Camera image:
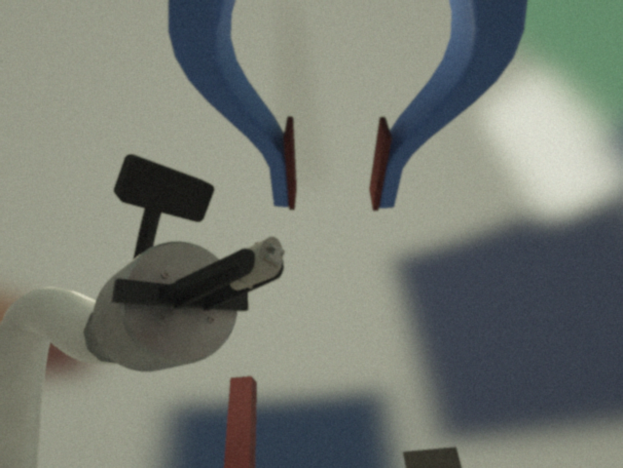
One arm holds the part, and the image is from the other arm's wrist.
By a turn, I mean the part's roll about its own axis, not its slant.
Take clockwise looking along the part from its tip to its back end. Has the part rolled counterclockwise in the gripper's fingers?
No
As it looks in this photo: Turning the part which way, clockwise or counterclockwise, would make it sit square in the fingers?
Counterclockwise
